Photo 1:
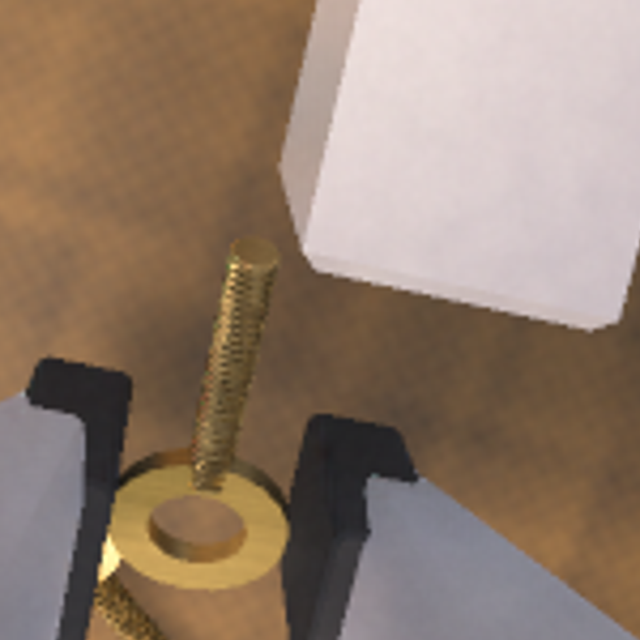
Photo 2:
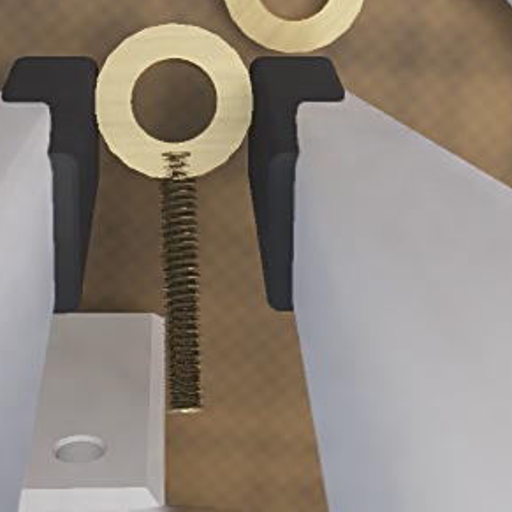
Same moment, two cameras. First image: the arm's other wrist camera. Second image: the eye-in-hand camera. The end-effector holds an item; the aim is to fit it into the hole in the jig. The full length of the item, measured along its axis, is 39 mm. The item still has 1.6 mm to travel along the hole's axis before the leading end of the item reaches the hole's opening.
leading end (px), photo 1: (255, 251)
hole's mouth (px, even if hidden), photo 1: (394, 269)
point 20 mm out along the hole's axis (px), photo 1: (332, 519)
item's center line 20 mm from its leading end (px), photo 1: (215, 436)
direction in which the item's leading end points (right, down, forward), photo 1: [0.18, -0.73, -0.66]
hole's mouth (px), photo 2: (79, 449)
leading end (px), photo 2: (185, 412)
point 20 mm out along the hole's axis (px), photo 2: (76, 248)
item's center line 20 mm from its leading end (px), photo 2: (178, 205)
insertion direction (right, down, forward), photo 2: [-0.01, 0.97, 0.22]
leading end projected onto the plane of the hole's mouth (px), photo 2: (185, 427)
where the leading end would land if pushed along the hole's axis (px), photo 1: (260, 231)
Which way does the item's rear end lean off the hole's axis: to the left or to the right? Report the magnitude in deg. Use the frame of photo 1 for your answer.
1° left
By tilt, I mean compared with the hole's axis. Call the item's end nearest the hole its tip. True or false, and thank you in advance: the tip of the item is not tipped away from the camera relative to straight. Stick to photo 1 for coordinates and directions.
True
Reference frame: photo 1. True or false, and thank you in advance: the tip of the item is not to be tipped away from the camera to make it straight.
False
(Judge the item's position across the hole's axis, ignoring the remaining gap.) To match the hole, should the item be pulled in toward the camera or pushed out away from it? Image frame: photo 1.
Pulled in
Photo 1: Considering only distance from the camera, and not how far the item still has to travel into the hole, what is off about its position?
It is too far from the camera
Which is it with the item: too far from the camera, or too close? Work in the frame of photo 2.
Too far from the camera, 4 mm.
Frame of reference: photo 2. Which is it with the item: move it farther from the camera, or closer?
Move it closer to the camera, 4 mm.
